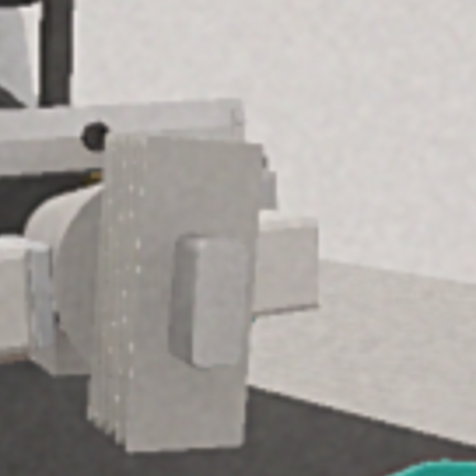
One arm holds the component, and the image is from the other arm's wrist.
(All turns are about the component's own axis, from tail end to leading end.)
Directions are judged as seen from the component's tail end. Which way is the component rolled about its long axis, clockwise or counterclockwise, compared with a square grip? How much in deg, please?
Counterclockwise, 7 degrees
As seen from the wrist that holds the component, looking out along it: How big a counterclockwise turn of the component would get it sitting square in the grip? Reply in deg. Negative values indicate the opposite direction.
-7
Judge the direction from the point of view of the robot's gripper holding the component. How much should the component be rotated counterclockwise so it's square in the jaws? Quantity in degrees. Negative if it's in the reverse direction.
-7
